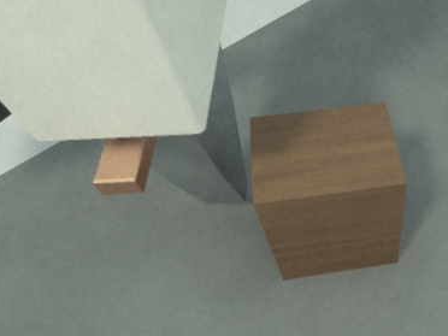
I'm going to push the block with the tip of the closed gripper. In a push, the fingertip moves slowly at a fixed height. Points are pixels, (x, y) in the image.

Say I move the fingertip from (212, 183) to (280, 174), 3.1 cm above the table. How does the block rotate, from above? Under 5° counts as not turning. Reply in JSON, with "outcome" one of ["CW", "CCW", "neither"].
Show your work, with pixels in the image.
In the image, it goes mostly right.
The center of mass is at (330, 197).
The push's line passes above the center of mass.
Pushing right, above the center of mass, turns it clockwise.
Answer: {"outcome": "CW"}
